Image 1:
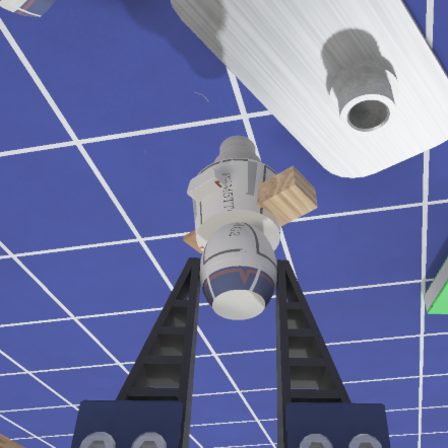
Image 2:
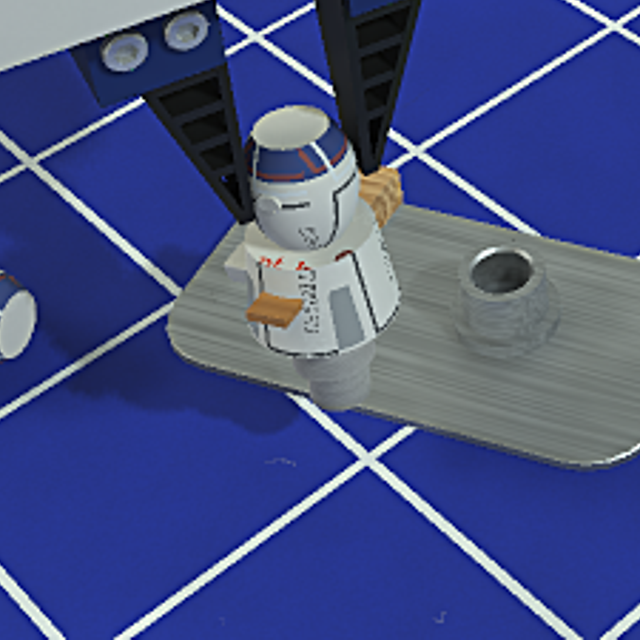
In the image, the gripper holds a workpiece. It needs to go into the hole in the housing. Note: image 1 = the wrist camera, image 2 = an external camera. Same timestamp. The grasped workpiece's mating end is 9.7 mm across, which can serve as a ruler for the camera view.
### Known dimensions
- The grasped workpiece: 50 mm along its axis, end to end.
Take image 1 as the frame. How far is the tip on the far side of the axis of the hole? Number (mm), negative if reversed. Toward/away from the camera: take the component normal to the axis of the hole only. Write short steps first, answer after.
Image 1: tip at [237, 148], hole at [368, 116]
Image 2: tip at [341, 390], hole at [501, 270]
Let g be the gap along the axis, d the offset away from image 1's camera, and s the offset to the right in image 1
s ≈ -35.1 mm
In image 1 it looks 1.6 mm out along the axis: 0.68 g + 0.72 d + 0.13 s = 1.6
In image 2 it looks -15.1 mm out along the axis: 0.71 g - 0.61 d + 0.35 s = -15.1
Solving: g = 1.9 mm, d = 6.8 mm
Answer: 6.8
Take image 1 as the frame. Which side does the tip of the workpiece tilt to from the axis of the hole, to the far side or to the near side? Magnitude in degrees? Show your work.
If it were straight, the workpiece would be seen about 45° from end-on
It's seen about 40° from end-on
Its tail end leans 45 - 40 = 5° to the near side, so its tip points to the far side
Answer: Far side, 5 degrees
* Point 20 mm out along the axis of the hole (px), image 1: [378, 173]
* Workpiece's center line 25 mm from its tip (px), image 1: [238, 215]
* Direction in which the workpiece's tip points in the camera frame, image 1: [-0.04, -0.70, 0.71]
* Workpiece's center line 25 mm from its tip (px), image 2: [317, 266]
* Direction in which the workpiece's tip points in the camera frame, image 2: [0.05, 0.86, 0.51]
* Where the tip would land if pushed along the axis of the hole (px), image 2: [342, 398]
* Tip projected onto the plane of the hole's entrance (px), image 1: [237, 144]
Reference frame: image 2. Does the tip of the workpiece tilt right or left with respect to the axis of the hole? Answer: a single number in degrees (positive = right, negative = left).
0
